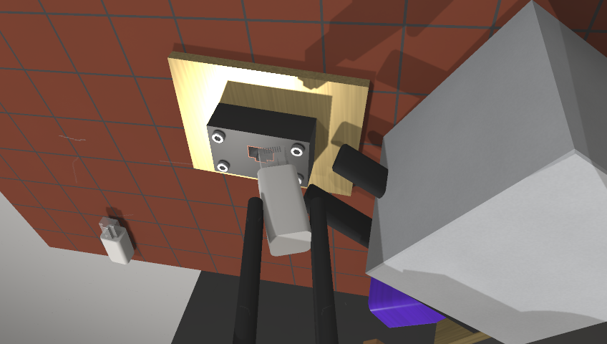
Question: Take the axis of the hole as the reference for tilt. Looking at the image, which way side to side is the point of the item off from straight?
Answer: Left
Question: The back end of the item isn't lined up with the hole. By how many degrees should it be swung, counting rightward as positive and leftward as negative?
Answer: -22°
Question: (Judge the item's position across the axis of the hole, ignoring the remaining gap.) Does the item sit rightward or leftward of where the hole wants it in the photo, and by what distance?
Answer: Rightward, 4.3 mm
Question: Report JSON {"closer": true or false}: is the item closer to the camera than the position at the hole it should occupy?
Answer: {"closer": true}
